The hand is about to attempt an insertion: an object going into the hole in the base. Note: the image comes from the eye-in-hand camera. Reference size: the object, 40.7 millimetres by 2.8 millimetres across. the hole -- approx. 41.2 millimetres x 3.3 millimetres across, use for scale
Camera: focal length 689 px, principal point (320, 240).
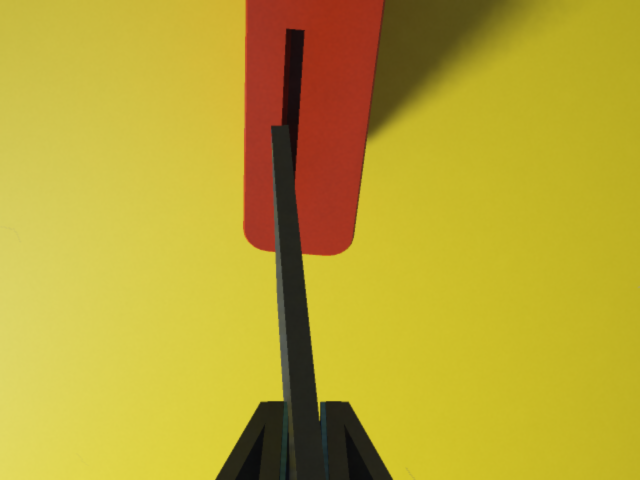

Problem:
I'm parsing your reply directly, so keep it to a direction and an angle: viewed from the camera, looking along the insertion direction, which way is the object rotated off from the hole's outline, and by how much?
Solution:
counterclockwise 3.5°

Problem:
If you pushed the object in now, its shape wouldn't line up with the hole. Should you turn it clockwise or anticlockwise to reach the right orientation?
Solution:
Turn it clockwise.

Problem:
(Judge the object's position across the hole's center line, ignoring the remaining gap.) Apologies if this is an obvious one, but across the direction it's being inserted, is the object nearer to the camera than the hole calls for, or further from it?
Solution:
further

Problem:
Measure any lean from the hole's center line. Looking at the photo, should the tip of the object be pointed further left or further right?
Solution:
It should be pointed further right.

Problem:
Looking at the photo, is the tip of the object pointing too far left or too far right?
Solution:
It's pointing too far left.

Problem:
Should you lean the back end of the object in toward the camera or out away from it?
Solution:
toward

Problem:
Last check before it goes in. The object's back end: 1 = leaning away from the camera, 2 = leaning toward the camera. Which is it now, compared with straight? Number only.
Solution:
1
